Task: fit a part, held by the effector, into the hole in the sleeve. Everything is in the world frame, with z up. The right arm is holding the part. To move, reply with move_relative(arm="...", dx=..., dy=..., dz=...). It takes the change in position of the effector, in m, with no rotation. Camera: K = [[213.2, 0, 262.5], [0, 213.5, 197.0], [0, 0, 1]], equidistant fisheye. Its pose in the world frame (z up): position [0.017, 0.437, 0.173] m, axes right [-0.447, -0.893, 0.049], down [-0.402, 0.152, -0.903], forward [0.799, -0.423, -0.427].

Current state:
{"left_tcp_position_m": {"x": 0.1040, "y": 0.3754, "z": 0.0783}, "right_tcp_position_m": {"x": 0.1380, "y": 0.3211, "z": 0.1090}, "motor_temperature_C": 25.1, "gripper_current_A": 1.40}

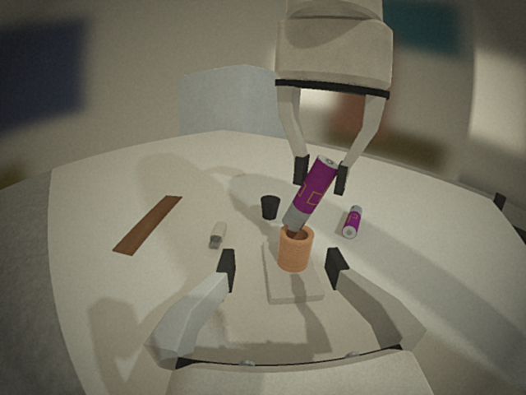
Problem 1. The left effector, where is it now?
{"x": 0.1040, "y": 0.3754, "z": 0.0783}
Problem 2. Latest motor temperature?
25.1 C
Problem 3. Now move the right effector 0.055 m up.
move_relative(arm="right", dx=0.0000, dy=0.0000, dz=0.0550)
